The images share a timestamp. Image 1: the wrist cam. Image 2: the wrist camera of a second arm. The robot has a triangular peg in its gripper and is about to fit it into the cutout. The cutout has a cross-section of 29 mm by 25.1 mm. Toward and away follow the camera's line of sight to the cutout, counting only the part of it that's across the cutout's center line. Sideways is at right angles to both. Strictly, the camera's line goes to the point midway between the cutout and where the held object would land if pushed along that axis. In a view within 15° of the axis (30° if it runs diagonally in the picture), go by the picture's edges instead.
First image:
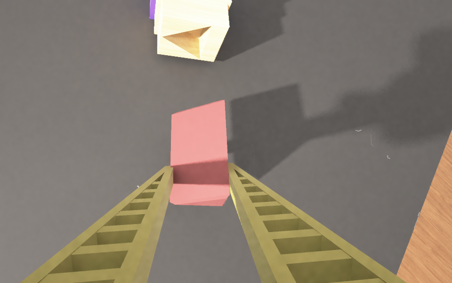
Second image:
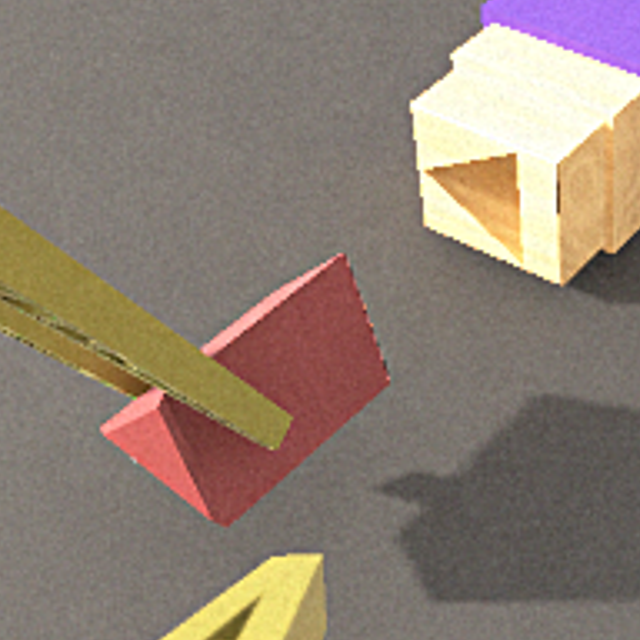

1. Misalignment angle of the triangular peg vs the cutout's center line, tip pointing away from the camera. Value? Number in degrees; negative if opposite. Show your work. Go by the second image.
Tip at (339, 307)
30 mm back along its center line: (219, 405)
If it were straight, that would be at (222, 407)
The difference has a component of 0.9 px further from the camera
At about 2.6 px/mm, that's 0.9 / 2.6 = 0.3 mm
Its rear end leans asin(0.3 / 30) = 1° that way, so its tip points nearer to the camera
Answer: -1
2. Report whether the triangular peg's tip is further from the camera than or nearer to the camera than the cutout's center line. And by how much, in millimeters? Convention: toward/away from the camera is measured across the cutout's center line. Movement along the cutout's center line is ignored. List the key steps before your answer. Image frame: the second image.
The second image: tip at (339, 307), cutout at (487, 196)
The first image: tip at (205, 112), cutout at (191, 41)
Let g be the gap along the axis, d the offset away from the second image's camera, and s the offset downward in the second image
s ≈ -2.4 mm
In the second image it looks 33.1 mm out along the axis: 0.79 g + 0.61 d = 33.1
In the first image it looks 5.7 mm across the axis (right is positive): -0.79 d + 0.61 s = 5.7
Solving: g = 48.9 mm, d = -9.1 mm
Answer: 9.1 mm nearer
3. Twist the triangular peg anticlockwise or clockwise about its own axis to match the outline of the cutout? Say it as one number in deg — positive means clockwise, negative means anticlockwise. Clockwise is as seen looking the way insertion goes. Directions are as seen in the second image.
13
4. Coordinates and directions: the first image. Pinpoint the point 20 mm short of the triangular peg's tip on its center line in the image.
(206, 150)
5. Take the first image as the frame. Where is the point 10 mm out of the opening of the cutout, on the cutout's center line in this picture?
(191, 55)
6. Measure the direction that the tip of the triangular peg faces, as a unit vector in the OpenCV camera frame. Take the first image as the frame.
[-0.05, -0.94, 0.35]
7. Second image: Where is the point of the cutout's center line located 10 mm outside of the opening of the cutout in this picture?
(457, 222)
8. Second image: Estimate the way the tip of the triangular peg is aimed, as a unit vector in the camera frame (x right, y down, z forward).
[0.55, -0.59, 0.59]
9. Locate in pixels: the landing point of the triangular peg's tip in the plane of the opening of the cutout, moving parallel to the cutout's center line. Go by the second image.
(500, 169)
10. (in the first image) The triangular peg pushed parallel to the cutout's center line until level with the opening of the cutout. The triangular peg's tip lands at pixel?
(201, 32)
